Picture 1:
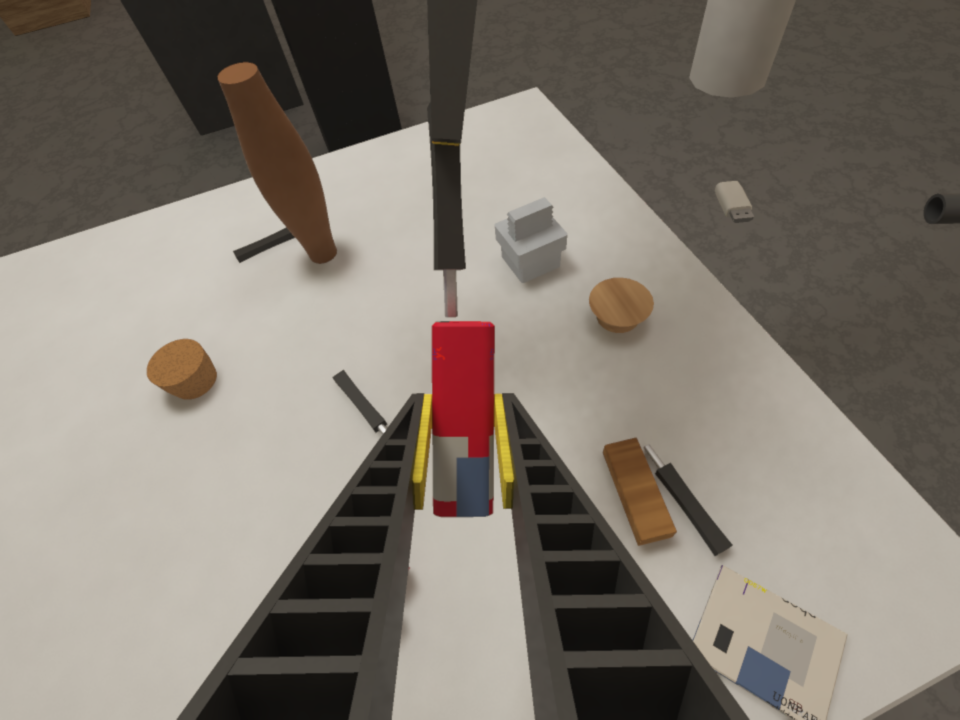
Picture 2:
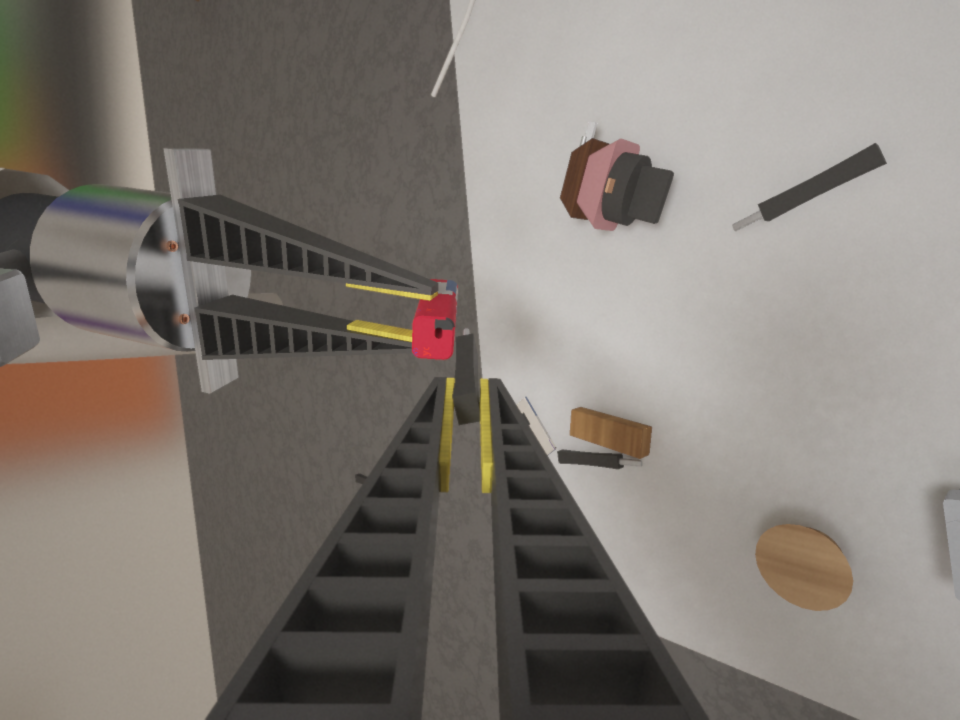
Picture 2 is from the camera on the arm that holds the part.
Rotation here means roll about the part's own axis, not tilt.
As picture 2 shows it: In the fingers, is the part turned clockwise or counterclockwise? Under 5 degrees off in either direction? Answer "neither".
counterclockwise

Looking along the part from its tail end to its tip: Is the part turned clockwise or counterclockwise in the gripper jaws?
counterclockwise

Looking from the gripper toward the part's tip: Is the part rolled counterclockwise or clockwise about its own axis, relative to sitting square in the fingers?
counterclockwise

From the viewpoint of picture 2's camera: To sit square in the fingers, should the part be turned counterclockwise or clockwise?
clockwise
